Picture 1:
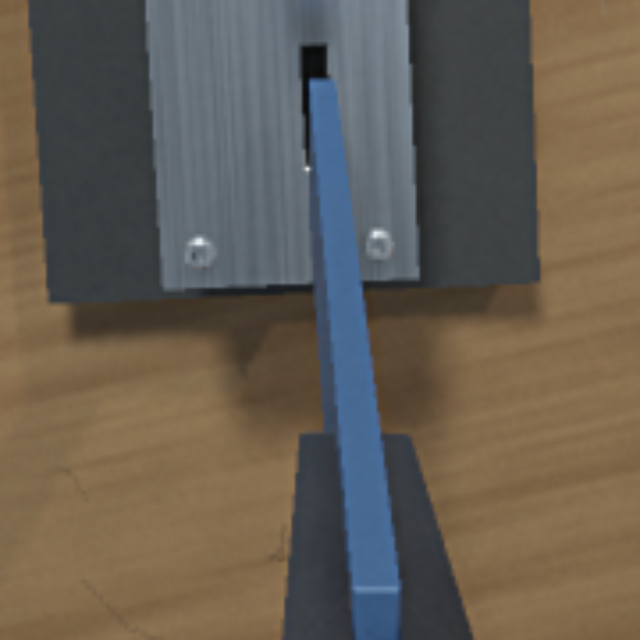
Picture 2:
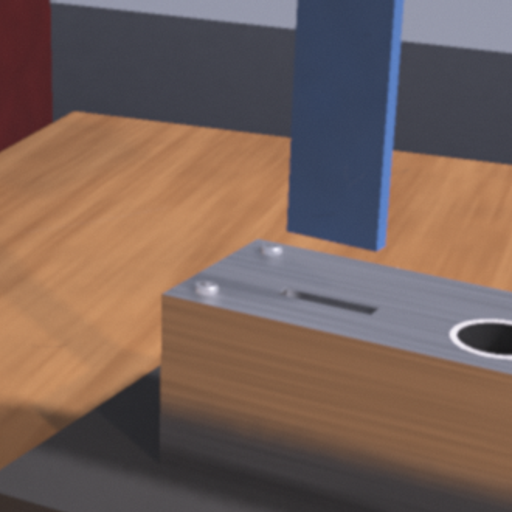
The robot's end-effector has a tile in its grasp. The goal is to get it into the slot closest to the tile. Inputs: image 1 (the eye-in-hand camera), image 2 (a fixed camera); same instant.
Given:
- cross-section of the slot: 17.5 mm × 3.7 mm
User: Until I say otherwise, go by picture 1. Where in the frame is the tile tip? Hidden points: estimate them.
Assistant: [321, 143]
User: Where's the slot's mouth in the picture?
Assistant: [316, 107]
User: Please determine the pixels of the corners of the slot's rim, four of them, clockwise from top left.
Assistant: [299, 46], [326, 45], [332, 168], [305, 169]
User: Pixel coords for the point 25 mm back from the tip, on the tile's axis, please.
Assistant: [332, 258]
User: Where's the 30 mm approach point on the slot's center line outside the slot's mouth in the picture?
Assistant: [326, 233]
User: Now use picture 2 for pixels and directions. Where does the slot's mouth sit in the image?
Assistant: [327, 300]
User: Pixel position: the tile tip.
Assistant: [335, 239]
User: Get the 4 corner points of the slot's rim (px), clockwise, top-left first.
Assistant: [277, 293], [287, 287], [378, 307], [370, 314]
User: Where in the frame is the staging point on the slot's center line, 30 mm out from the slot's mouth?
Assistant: [338, 130]
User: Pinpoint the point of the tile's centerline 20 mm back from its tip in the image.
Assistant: [342, 123]
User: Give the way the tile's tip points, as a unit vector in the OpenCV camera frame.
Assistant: [-0.07, 0.91, 0.40]
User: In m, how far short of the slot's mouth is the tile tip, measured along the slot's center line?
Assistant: 0.0113 m
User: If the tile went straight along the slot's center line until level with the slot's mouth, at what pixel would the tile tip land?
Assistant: [331, 302]
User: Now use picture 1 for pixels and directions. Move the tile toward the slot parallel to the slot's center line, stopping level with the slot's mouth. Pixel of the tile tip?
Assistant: [318, 101]
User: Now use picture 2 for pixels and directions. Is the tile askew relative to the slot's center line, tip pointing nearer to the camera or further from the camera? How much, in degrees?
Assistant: 0.2 deg further
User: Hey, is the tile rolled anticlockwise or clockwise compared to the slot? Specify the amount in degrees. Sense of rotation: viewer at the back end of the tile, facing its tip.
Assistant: 3.1 deg clockwise
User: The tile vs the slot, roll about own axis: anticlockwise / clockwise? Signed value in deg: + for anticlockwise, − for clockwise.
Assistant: -3.1
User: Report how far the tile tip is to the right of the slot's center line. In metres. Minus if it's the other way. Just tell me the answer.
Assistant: 0.0006
